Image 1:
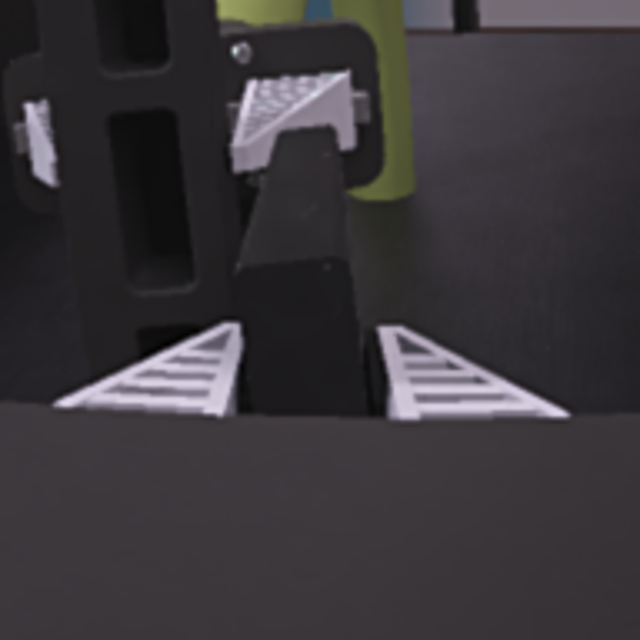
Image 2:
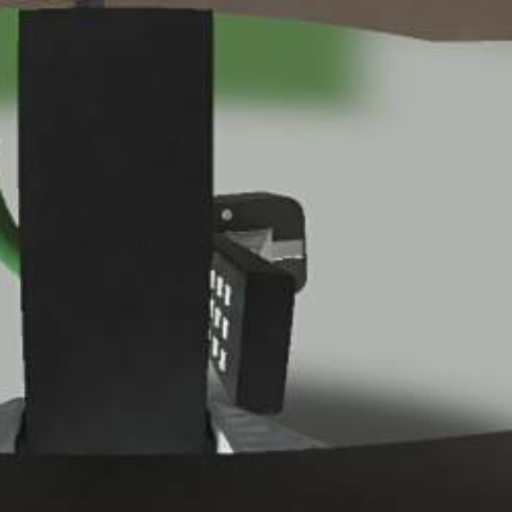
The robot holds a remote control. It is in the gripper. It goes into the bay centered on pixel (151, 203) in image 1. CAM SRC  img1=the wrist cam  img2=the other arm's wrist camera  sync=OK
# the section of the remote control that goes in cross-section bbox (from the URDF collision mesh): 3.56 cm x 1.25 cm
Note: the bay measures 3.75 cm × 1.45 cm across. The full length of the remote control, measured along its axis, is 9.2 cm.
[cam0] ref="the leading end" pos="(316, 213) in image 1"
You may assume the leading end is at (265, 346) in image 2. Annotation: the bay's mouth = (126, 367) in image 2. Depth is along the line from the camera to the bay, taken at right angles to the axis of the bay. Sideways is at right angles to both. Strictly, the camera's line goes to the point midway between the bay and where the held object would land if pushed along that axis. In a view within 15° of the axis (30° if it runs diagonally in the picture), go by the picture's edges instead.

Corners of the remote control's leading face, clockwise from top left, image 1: (274, 130), (336, 122), (356, 292), (296, 299)
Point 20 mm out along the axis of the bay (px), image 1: (132, 228)
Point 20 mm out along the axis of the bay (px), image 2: (125, 343)
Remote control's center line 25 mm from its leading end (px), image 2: (243, 320)
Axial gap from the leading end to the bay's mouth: 0.1 mm
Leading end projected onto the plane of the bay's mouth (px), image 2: (265, 346)
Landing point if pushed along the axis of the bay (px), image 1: (316, 213)
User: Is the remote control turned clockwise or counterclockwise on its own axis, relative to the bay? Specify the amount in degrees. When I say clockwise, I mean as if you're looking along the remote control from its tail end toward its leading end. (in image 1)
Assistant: 1.8° counterclockwise
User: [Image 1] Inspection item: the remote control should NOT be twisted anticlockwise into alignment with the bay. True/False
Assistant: True
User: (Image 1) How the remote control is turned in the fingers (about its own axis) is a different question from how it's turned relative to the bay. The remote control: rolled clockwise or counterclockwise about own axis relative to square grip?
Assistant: Counterclockwise
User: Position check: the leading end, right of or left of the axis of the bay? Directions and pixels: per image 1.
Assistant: Right
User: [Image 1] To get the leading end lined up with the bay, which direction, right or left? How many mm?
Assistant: 33.6 mm left
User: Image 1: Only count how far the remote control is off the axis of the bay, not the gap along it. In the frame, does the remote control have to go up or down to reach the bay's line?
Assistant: It has to go up in the frame.
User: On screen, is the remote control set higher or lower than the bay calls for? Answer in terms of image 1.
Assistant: lower
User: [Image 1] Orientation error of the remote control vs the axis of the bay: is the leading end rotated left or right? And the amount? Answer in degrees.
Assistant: 0.0°
